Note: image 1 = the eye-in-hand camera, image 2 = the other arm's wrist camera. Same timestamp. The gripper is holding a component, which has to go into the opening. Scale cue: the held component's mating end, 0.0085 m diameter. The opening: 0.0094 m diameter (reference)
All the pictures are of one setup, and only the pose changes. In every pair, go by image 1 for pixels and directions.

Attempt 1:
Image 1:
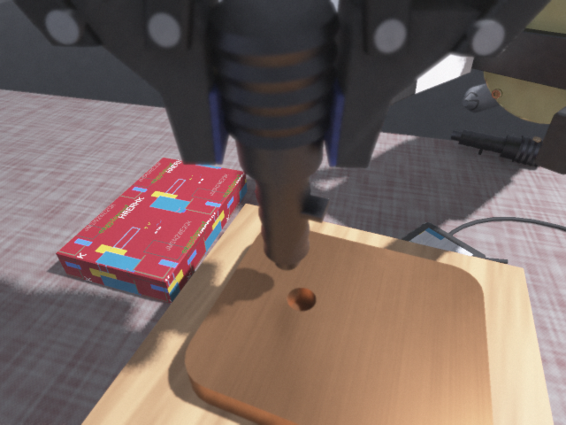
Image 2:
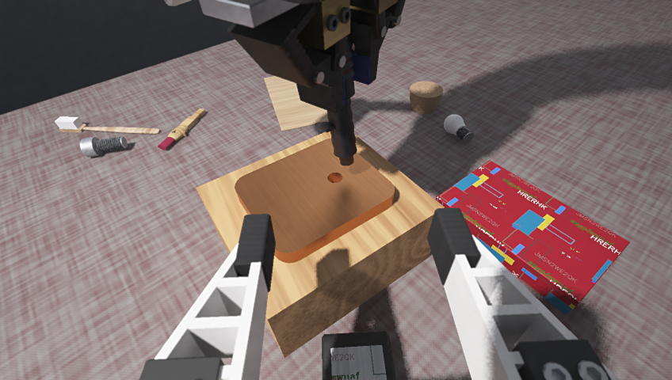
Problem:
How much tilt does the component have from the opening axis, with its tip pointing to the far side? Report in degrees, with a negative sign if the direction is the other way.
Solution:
10

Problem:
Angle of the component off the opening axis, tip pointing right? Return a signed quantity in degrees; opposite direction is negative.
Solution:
2

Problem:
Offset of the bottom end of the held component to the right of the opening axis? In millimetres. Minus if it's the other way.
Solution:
-5.0
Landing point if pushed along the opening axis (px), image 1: [286, 285]

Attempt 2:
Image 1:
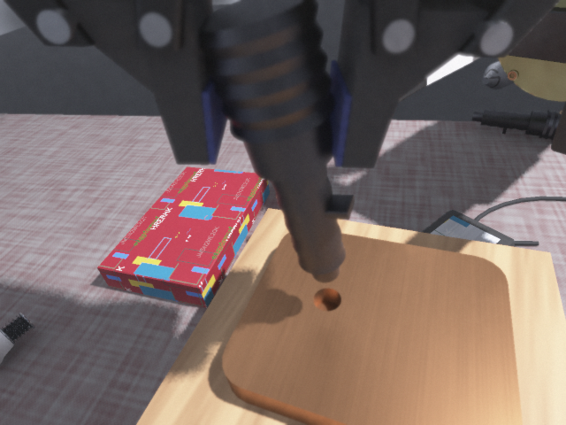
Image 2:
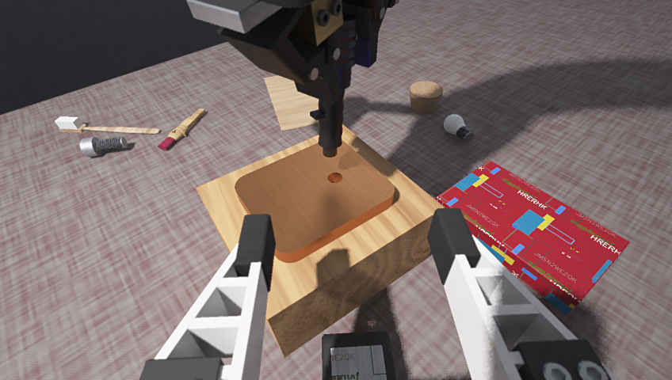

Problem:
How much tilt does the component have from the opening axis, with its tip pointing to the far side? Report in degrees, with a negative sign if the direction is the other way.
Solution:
2

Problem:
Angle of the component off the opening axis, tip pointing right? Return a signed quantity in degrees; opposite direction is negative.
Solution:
8

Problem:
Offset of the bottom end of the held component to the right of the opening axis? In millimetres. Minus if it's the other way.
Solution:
0.0
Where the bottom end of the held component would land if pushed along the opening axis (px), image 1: [327, 307]

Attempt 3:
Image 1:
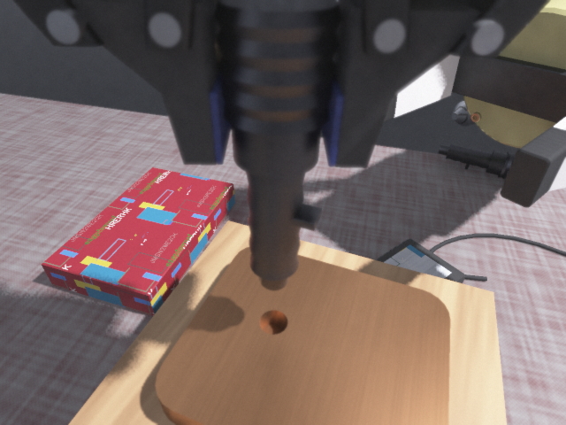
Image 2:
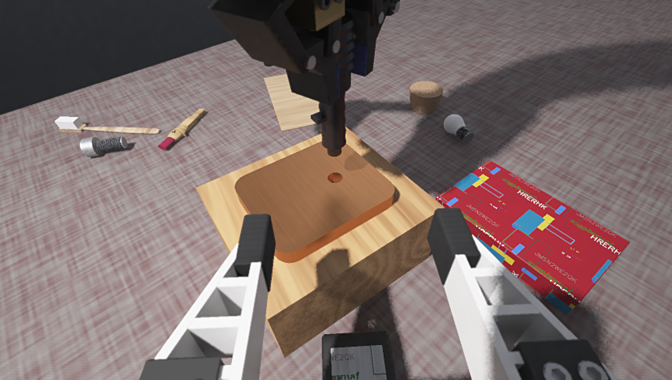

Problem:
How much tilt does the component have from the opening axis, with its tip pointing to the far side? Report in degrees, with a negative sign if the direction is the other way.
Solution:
0

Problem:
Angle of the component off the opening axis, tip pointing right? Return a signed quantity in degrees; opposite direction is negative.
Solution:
0

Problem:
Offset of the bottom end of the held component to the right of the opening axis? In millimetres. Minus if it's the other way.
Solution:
-0.1
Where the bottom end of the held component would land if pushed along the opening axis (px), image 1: [273, 321]

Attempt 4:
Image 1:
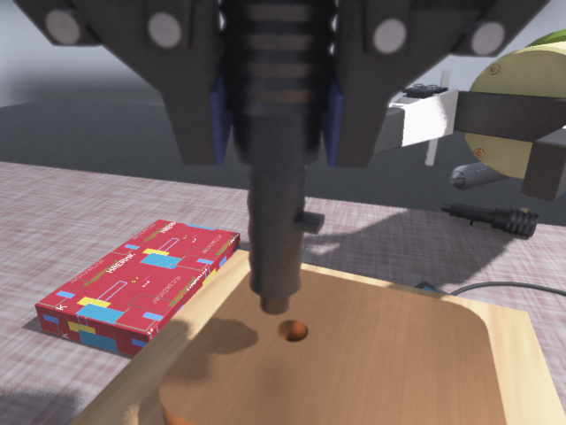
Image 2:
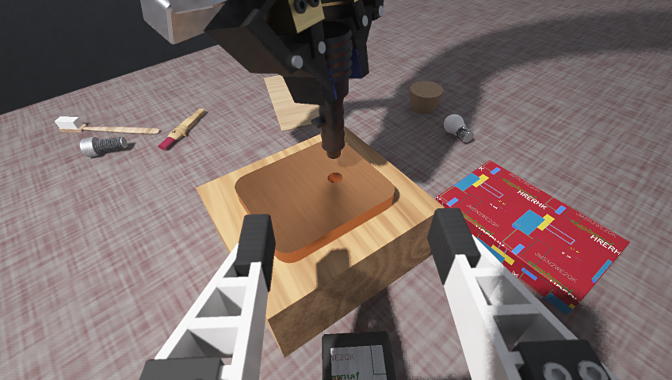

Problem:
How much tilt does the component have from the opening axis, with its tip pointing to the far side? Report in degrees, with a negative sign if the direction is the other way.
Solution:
1

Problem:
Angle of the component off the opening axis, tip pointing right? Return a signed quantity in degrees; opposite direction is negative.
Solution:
0

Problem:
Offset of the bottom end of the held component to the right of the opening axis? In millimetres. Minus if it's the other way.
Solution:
-5.2
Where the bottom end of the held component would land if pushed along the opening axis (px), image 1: [274, 341]

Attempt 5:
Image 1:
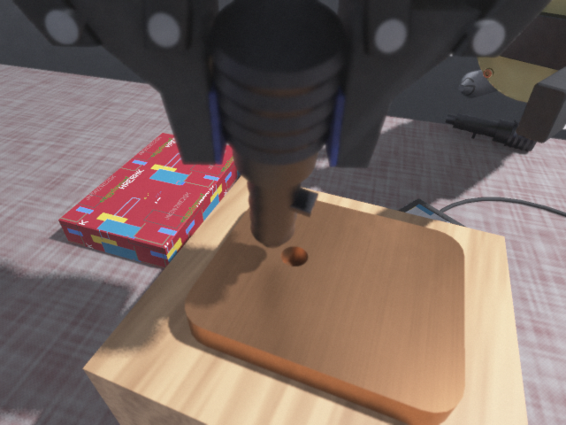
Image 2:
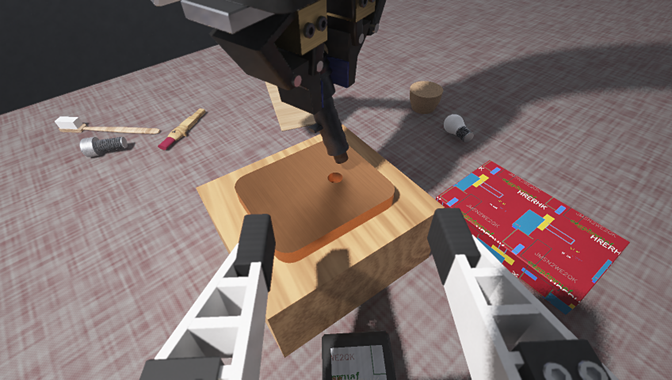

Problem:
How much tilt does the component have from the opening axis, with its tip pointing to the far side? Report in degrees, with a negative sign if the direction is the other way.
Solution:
19

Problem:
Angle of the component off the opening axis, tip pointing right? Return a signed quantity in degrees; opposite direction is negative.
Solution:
-1

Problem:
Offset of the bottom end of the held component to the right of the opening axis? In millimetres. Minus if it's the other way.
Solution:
-7.6
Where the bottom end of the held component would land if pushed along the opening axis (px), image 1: [272, 255]
